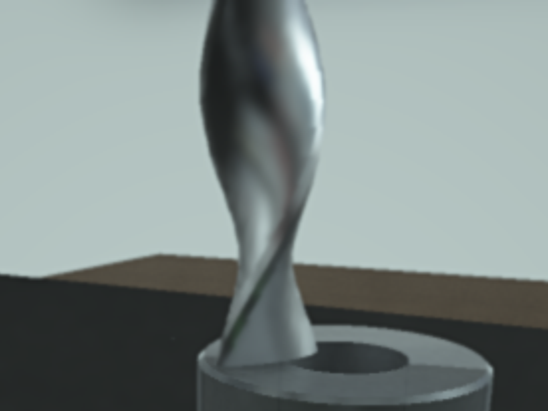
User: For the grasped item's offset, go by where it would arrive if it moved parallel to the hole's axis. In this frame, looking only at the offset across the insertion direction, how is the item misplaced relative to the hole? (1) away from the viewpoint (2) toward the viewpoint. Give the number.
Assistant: 2

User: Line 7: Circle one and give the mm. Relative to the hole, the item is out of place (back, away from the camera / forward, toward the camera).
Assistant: Forward, toward the camera, 2.0 mm

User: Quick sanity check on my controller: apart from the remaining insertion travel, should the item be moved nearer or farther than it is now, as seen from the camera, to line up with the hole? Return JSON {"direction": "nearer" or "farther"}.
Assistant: {"direction": "farther"}

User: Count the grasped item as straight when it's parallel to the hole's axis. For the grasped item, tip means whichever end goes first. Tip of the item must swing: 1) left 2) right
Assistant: 1

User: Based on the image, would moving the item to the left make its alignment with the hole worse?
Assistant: Yes

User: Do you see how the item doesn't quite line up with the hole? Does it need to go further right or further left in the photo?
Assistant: It needs to go further right.

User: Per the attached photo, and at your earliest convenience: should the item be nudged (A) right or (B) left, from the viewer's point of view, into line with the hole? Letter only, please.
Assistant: A
